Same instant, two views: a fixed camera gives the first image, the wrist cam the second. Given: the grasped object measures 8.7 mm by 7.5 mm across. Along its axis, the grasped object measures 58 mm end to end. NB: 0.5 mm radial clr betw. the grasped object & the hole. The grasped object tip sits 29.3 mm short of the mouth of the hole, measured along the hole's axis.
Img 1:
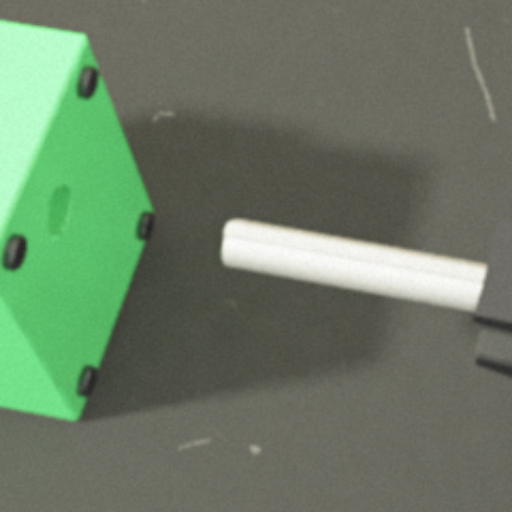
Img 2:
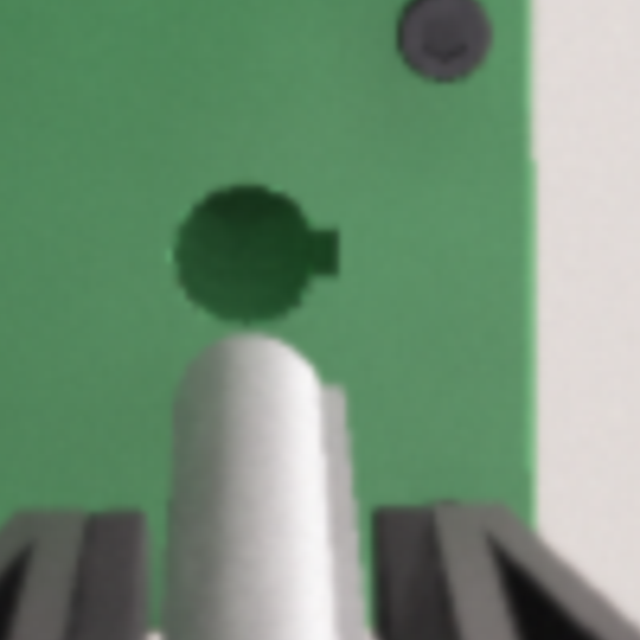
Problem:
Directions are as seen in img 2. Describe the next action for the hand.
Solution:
It's lined up and straight, so slide it straight in.
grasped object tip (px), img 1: [230, 241]
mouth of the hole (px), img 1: [60, 211]
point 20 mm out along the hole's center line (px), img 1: [175, 232]
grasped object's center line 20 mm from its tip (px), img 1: [348, 263]
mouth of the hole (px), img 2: [245, 256]
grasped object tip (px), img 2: [246, 404]
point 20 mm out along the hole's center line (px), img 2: [246, 353]
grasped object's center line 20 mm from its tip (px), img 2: [247, 535]
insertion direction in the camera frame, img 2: [0.01, -0.11, 0.99]
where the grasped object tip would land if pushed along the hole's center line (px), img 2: [245, 255]
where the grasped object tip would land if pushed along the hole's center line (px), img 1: [59, 211]
